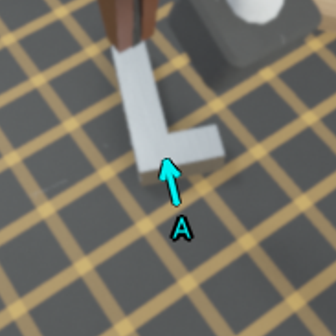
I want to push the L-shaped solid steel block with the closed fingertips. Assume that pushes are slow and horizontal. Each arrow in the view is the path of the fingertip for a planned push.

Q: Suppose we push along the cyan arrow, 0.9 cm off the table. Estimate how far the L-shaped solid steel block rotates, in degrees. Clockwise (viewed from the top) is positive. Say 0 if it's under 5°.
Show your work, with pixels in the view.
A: The push goes from [176, 202] to [166, 162].
In the view, it goes mostly up.
The center of mass is at [154, 120].
The push's line passes through the center of mass.
Pushing up, through the center of mass, slides it with almost no turn.
Answer: 0
